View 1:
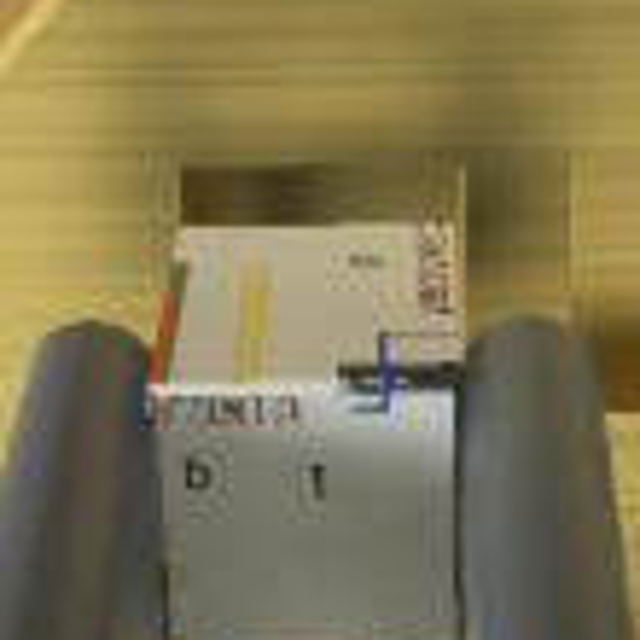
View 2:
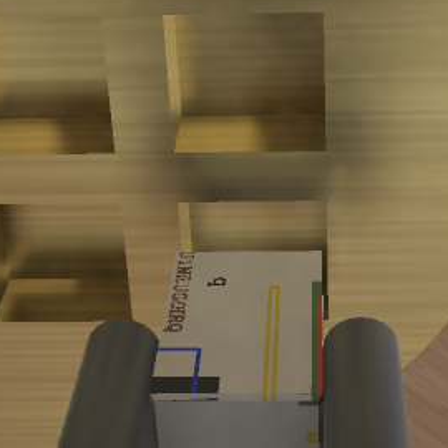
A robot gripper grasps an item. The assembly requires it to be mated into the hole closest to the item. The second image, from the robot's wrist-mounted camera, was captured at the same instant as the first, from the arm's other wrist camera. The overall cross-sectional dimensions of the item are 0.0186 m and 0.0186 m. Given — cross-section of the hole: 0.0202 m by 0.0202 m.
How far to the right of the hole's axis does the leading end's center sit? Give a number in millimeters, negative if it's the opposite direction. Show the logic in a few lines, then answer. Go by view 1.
Leading end at (319, 347), hole at (323, 293)
Gap along the axis ≈ 9.4 mm
Pushed straight in, it lands at (323, 293)
Its miss has a component of 0.0 px left
Scale that way ≈ 13.78 px/mm
Offset = 0.0 / 13.78 = 0.0 mm
Answer: 0.0
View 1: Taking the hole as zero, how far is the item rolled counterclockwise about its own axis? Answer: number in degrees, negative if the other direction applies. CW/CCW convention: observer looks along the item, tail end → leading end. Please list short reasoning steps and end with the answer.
Across its leading end, its midline runs from (193, 348) to (446, 345)
Matched to the hole, that would run from (193, 348) to (446, 345)
So it's rolled about 0°
Answer: 0
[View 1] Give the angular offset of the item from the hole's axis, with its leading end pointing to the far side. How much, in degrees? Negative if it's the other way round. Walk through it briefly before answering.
If it were straight, the item would be seen about 25° from end-on
It's seen about 25° from end-on
Its tail end leans 25 - 25 = 0°
Answer: 0
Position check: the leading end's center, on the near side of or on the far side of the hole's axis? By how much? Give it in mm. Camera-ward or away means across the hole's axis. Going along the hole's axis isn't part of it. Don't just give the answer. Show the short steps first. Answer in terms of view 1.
View 1: leading end at (319, 347), hole at (323, 293)
View 2: leading end at (251, 307), hole at (255, 262)
Let g be the gap along the axis, d the offset away from view 1's camera, and s the offset to the right in view 1
s ≈ 0.0 mm
In view 1 it looks 3.7 mm out along the axis: 0.4 g + 0.92 d = 3.7
In view 2 it looks 5.7 mm out along the axis: 0.61 g - 0.79 d + 0.01 s = 5.7
Solving: g = 9.3 mm, d = 0.0 mm
Answer: 0.0 mm
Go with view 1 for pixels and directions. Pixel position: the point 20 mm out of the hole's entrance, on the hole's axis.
(315, 413)
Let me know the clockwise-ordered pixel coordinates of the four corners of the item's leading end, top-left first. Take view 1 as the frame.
(188, 231), (444, 228), (447, 457), (199, 460)
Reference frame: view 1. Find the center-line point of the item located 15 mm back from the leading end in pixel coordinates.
(313, 443)
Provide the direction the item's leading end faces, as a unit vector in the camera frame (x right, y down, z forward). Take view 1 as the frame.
[-0.02, -0.27, 0.96]
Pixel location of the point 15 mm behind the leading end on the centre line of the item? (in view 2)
(245, 390)
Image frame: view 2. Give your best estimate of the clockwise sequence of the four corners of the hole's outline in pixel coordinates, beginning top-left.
(177, 202), (326, 200), (328, 319), (187, 320)
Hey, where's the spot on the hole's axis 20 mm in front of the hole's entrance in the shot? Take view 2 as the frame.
(247, 364)
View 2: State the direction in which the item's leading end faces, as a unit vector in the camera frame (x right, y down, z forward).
[0.03, -0.41, 0.91]
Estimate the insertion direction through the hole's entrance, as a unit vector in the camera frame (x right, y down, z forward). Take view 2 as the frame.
[0.02, -0.41, 0.91]
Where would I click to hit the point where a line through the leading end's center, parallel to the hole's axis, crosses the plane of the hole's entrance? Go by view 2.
(255, 262)
